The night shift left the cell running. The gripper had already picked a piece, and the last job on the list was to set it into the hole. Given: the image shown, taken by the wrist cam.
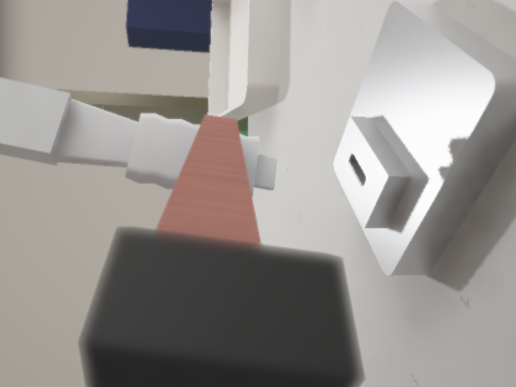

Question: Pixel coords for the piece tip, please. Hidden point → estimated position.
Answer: (274, 174)
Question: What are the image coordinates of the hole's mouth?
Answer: (357, 169)
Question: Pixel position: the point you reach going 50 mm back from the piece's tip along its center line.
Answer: (75, 132)
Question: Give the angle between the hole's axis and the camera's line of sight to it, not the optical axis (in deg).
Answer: 63 degrees
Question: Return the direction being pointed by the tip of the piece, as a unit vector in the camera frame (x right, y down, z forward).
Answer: [0.97, 0.22, 0.13]
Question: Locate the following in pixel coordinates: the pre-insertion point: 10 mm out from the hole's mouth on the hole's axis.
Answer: (319, 168)
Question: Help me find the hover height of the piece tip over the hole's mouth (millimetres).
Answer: 20.1 mm
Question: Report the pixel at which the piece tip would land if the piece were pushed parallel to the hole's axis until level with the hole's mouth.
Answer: (348, 176)
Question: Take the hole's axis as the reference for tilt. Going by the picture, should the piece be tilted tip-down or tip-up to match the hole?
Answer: tip-up
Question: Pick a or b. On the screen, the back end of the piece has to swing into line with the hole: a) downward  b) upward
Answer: a
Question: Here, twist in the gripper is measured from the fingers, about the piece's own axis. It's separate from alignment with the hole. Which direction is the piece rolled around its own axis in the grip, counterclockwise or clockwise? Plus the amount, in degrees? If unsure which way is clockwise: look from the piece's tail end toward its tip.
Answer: Clockwise, 30 degrees
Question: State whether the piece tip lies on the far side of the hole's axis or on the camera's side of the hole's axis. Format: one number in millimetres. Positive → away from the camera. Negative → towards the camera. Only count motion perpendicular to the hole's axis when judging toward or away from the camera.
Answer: 4.5
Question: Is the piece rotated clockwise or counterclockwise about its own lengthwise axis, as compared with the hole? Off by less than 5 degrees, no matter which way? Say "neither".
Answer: Clockwise
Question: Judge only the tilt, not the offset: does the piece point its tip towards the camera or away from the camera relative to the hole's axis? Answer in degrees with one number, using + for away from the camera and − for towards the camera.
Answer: 0
